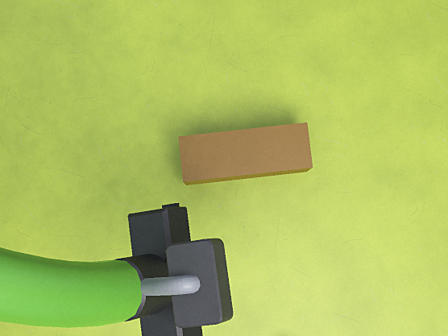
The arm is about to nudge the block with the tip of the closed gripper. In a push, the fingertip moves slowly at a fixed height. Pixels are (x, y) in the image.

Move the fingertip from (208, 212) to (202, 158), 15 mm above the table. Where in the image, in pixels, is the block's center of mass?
(244, 154)

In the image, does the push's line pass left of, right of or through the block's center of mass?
Left of it

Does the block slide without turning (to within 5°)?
No
